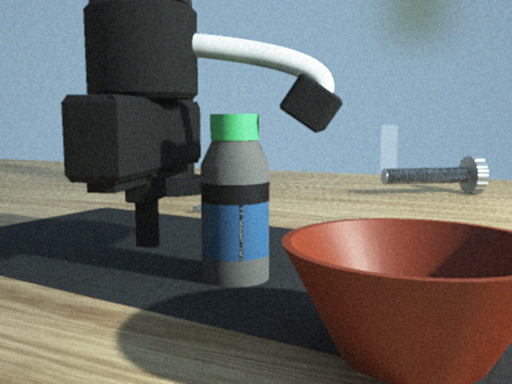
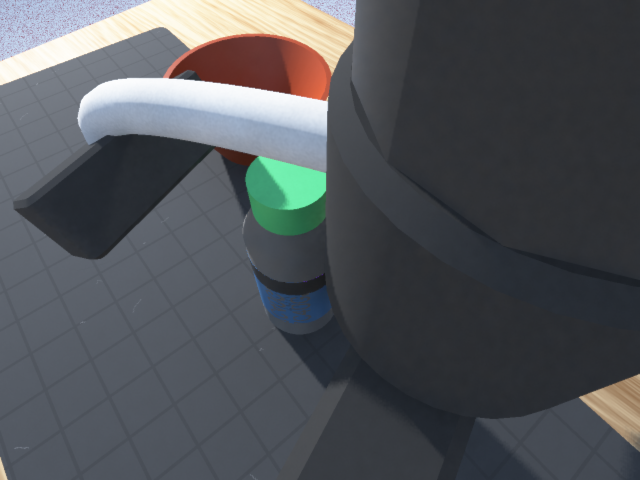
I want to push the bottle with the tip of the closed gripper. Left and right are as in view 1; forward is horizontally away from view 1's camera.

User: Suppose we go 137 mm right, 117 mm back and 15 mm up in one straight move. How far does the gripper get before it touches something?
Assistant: About 30 mm
